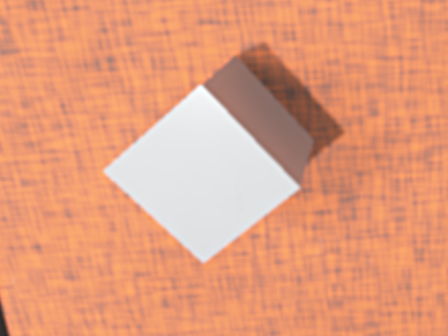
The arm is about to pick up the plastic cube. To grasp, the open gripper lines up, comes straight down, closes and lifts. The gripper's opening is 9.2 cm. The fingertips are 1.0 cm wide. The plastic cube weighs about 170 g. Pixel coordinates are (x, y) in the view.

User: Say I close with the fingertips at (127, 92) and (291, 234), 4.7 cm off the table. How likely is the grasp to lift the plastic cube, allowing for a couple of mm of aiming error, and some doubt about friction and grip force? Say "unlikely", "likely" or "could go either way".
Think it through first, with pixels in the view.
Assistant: Way in: clear.
The fingers overlap it by 1.0 cm from their tips.
Width at the pads: 5.7 cm
Once gripped, the pads press on it head-on.
Weight: about 170 g
Center of mass: (220, 153), 0.2 cm horizontally from the middle of where it's gripped
The pads can hold that.
Answer: likely
